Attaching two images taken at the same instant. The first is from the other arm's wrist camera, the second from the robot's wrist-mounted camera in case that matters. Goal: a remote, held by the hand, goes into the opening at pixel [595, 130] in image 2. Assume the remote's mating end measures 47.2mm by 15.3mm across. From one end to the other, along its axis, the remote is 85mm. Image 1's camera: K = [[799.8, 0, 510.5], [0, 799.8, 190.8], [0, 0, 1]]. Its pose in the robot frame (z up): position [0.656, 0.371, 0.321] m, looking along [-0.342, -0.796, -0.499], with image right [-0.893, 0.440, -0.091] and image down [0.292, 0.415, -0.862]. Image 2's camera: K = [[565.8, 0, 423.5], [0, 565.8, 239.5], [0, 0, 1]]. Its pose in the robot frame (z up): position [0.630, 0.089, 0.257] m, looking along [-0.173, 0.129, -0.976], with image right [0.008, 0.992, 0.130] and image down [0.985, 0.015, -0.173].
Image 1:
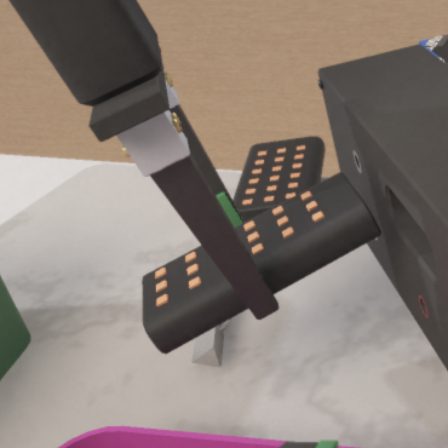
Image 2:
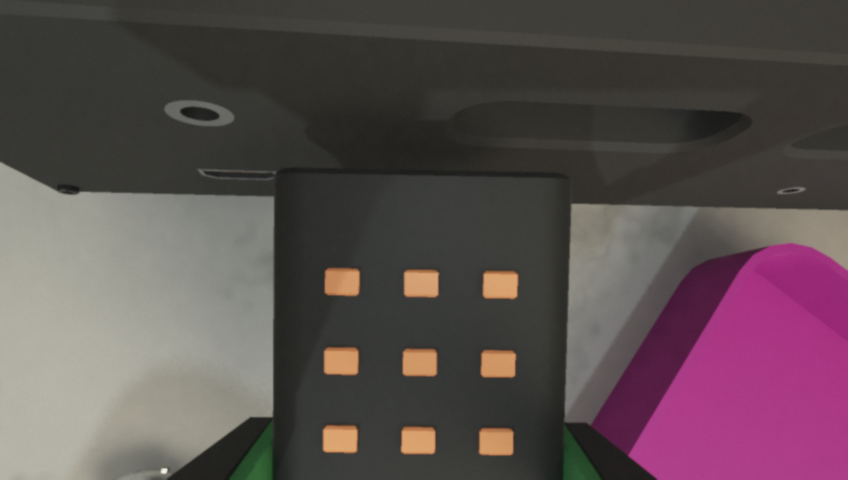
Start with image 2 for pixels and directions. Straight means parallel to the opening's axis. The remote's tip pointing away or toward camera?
toward
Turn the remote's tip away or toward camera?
away
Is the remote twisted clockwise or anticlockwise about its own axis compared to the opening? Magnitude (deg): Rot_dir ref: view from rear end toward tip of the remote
Anticlockwise, 7°
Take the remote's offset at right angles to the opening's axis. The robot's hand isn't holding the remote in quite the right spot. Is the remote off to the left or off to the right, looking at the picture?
It's off to the left.
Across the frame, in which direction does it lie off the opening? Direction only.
left
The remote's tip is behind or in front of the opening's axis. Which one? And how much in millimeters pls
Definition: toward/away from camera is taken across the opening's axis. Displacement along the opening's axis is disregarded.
In front, 9.7 mm
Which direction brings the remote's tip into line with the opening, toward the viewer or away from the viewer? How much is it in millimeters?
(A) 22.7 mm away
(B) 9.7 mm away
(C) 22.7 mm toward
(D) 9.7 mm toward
B
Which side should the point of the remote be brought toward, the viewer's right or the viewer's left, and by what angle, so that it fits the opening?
The viewer's left, 4°
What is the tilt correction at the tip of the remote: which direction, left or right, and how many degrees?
Left, 4°
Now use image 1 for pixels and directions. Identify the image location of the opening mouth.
(409, 232)
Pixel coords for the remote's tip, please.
(361, 201)
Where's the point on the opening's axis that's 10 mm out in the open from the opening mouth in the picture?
(383, 240)
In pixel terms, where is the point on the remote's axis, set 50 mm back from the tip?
(241, 266)
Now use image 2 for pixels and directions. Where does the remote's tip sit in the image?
(423, 172)
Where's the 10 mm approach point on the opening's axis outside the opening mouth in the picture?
(599, 186)
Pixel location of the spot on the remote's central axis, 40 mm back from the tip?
(418, 415)
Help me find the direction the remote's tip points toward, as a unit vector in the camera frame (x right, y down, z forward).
[0.02, -1.00, -0.05]
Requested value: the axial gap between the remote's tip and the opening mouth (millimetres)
8.9 mm
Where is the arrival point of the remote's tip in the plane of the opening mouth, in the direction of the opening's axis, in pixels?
(422, 120)
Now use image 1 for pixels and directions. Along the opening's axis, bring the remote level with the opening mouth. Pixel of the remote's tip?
(382, 194)
